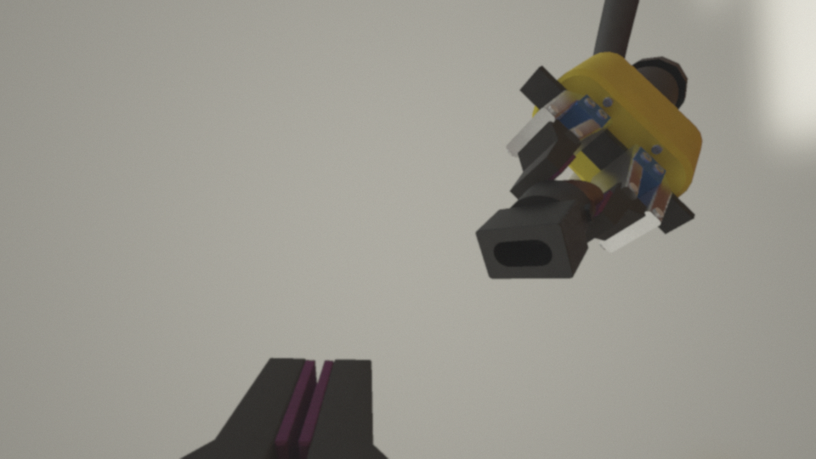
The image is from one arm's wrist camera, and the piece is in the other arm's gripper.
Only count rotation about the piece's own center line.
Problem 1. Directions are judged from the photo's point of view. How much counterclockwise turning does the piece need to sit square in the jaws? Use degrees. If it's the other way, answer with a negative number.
31
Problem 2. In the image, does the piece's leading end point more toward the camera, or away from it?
Toward
